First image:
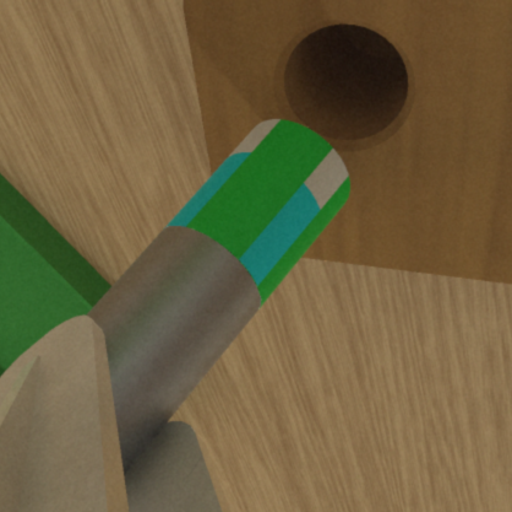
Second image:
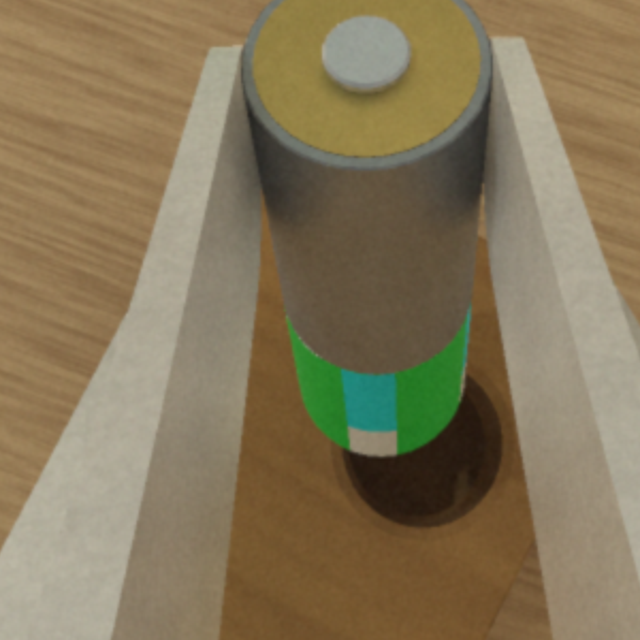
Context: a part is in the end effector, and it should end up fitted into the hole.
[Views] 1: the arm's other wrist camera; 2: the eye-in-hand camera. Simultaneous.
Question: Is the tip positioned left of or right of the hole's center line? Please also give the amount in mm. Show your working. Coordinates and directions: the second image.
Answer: Tip at [381, 374], hole at [422, 441]
Gap along the axis ≈ 11.1 mm
Pushed straight in, it lands at [382, 379]
Its miss has a component of 40.2 px left
Scale that way ≈ 7.42 px/mm
Offset = 40.2 / 7.42 = 5.4 mm
So: 5.4 mm left
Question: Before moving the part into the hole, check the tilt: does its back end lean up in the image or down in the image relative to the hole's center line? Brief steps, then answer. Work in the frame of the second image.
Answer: Tip at [381, 374]
50 mm back along its center line: [372, 178]
If it were straight, that would be at [379, 344]
The difference has a component of 169.4 px up in the image
At about 10.84 px/mm, that's 169.4 / 10.84 = 15.6 mm
Its back end leans asin(15.6 / 50) = 18° that way, so its tip points down in the image
So: up
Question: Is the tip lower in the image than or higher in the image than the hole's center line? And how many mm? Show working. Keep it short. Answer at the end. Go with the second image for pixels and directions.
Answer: Tip at [381, 374], hole at [422, 441]
Gap along the axis ≈ 11.1 mm
Pushed straight in, it lands at [382, 379]
Its miss has a component of 62.9 px up in the image
Scale that way ≈ 7.73 px/mm
Offset = 62.9 / 7.73 = 8.1 mm
So: 8.1 mm higher
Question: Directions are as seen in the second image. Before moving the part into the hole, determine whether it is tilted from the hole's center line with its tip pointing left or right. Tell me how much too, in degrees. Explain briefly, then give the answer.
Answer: Tip at [381, 374]
50 mm back along its center line: [372, 178]
If it were straight, that would be at [379, 344]
The difference has a component of 8.2 px left
At about 10.78 px/mm, that's 8.2 / 10.78 = 0.8 mm
Its back end leans asin(0.8 / 50) = 1° that way, so its tip points right
So: 1° right
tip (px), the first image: [298, 166]
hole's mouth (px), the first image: [340, 89]
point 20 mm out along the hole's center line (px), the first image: [303, 152]
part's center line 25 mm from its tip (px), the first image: [215, 264]
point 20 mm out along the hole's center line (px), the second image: [427, 441]
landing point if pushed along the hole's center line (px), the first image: [318, 133]
